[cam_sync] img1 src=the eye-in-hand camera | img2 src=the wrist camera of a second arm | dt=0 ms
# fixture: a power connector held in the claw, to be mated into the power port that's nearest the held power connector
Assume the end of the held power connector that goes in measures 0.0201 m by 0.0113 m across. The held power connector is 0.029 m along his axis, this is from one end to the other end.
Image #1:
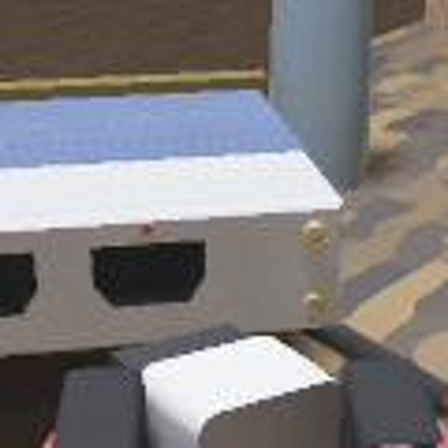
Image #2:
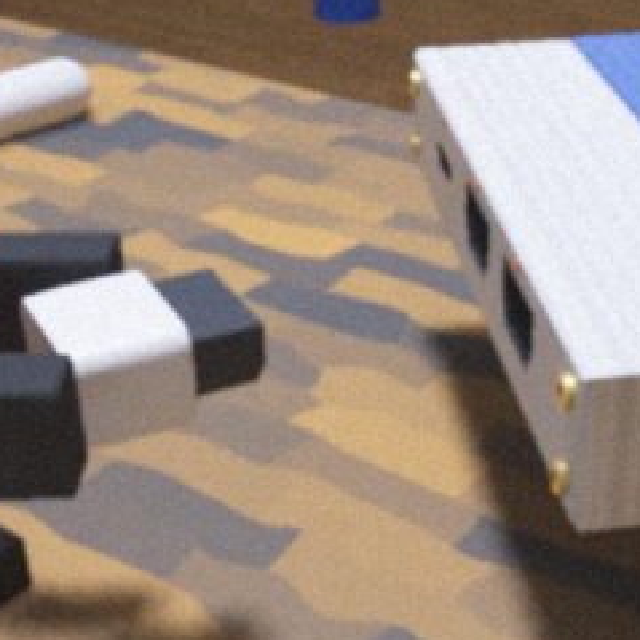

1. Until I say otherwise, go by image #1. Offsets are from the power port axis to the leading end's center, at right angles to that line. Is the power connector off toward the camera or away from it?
toward
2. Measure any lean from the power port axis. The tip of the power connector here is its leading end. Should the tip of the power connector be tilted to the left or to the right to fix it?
The tip should be tilted to the right.
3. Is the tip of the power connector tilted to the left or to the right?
The tip is tilted to the left.
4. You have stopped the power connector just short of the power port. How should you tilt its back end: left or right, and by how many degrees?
Left, 20°
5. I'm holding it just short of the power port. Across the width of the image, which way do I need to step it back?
To the right.
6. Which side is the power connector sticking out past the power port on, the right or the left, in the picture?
left
